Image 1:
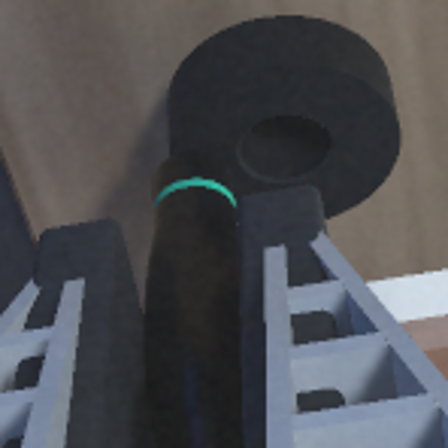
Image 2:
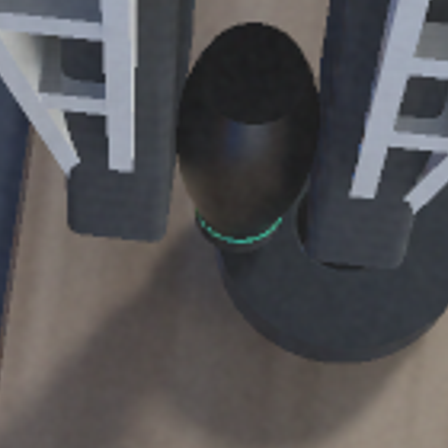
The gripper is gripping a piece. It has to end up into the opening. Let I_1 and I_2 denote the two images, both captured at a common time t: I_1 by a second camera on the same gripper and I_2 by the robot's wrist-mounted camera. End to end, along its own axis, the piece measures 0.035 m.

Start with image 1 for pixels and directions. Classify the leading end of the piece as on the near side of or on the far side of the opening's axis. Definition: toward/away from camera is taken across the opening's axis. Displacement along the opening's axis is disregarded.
Far side
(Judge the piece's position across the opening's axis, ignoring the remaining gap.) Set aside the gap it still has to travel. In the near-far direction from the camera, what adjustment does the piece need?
Move it nearer the camera.
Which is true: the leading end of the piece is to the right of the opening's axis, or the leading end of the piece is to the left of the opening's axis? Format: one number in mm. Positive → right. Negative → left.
-9
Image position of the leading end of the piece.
(192, 177)
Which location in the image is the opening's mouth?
(285, 149)
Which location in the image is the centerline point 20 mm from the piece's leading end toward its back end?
(203, 341)
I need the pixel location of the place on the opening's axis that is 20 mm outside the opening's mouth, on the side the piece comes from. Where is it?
(305, 311)
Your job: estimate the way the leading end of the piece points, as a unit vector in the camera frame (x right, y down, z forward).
[-0.06, -0.67, 0.74]
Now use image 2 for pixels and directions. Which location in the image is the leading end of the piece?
(238, 209)
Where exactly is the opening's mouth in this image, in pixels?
(347, 220)
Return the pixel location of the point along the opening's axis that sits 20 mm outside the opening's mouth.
(370, 153)
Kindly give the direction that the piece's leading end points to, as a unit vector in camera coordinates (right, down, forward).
[-0.01, 0.24, 0.97]
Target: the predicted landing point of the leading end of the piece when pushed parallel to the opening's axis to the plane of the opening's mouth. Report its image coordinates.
(238, 213)
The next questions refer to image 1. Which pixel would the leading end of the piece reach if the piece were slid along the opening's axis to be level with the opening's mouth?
(191, 169)
